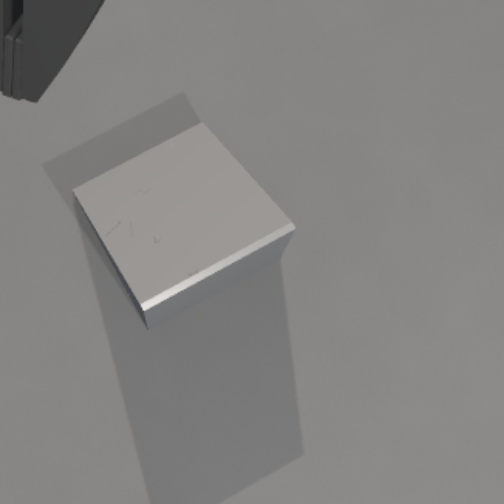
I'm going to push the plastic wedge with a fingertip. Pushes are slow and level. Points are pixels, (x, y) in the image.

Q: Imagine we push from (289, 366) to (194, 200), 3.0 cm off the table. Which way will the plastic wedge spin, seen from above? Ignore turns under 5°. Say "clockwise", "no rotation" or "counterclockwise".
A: counterclockwise
